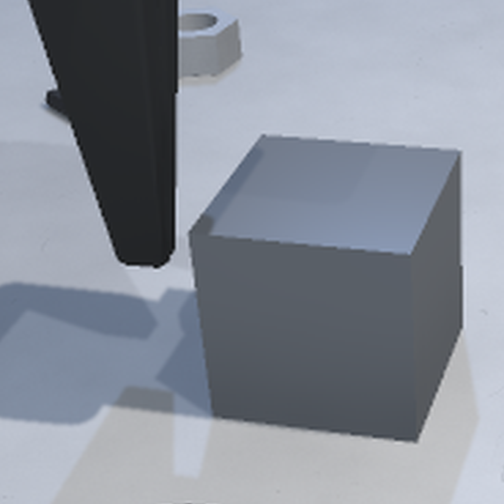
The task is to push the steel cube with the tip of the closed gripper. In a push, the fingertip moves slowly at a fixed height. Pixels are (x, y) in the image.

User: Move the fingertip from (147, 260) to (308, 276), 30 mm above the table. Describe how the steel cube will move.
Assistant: It slides along with almost no turn.
